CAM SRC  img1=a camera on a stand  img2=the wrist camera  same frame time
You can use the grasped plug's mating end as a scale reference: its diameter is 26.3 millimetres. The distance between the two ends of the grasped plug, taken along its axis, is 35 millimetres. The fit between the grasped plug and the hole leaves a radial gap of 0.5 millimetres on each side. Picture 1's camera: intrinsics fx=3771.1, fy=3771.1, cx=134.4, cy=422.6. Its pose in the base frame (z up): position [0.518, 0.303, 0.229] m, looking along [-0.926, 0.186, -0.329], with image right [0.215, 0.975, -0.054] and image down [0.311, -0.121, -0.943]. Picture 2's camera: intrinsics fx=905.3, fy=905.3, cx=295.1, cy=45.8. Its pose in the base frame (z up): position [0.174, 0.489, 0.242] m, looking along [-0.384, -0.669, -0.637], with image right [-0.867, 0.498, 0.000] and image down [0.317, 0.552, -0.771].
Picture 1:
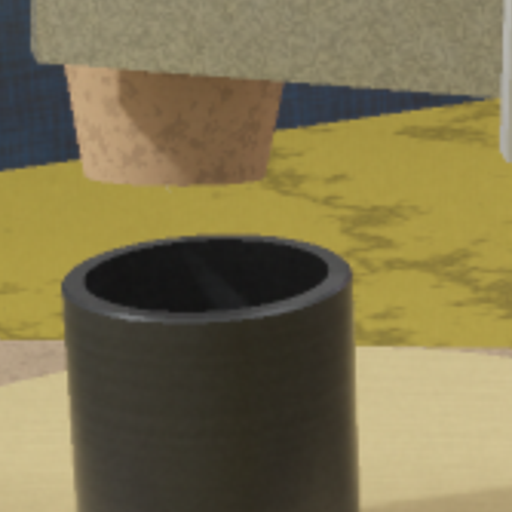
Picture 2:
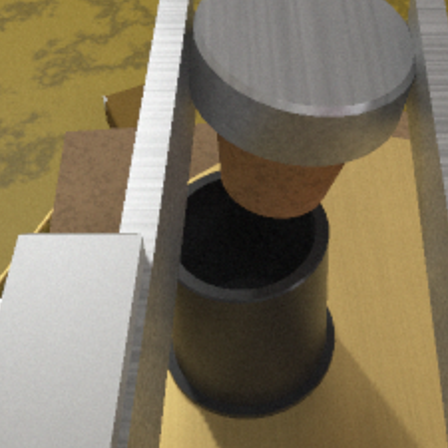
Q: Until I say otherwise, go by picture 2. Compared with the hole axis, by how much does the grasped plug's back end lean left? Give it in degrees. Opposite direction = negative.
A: -10

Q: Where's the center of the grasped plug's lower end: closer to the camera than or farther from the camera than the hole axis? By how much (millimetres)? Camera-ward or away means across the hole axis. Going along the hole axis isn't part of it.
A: Farther, 4.6 mm

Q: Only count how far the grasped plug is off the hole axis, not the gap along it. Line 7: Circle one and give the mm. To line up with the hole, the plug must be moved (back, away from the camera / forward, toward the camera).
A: Forward, toward the camera, 4.6 mm

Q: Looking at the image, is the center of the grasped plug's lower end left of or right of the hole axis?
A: Right

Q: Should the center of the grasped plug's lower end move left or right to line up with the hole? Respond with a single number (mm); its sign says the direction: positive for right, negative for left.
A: -6.2

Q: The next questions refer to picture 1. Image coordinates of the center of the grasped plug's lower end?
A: [174, 176]

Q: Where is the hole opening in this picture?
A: [206, 274]

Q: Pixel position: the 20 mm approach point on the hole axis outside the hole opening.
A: [197, 99]

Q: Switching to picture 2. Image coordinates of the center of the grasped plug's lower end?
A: [274, 174]

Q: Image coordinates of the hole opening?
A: [243, 228]

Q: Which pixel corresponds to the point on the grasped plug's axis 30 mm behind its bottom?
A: [303, 53]

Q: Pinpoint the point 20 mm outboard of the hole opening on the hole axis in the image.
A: [239, 154]

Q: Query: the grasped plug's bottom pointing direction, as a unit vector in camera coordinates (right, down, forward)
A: [-0.17, 0.75, 0.64]

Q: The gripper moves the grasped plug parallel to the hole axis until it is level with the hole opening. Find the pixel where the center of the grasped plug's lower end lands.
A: [275, 208]

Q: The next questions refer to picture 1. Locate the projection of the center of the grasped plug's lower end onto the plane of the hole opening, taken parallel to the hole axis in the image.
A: [179, 257]
